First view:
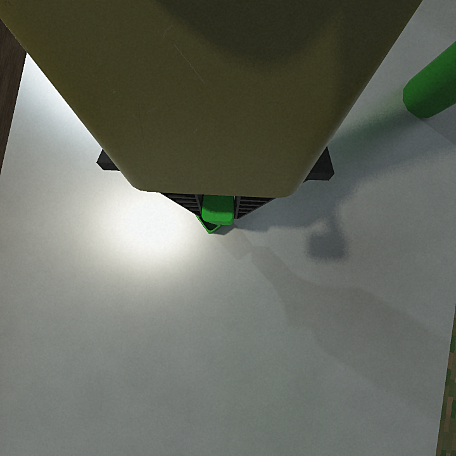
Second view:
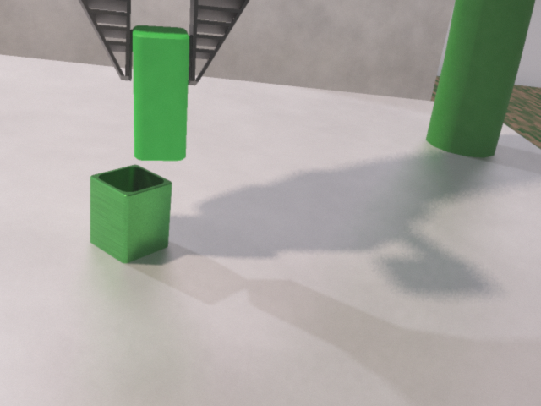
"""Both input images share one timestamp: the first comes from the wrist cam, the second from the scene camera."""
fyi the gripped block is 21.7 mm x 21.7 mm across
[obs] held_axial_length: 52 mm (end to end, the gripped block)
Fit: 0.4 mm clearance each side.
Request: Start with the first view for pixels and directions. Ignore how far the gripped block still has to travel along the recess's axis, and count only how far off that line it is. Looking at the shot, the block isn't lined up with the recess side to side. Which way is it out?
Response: Right
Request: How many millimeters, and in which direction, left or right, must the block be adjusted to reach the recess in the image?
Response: 11.6 mm, left
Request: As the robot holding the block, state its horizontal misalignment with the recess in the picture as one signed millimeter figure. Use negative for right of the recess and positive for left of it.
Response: -11.6 mm
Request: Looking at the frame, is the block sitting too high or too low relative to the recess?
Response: Too high
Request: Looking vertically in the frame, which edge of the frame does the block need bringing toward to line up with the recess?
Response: The bottom edge
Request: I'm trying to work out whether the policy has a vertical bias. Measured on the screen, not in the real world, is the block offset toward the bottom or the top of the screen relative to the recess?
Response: Top
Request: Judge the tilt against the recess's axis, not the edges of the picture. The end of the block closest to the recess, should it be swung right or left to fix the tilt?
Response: It should be swung left.
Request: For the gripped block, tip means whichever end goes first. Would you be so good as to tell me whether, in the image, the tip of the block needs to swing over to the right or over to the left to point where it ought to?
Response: It needs to swing 2.3° over to the left.
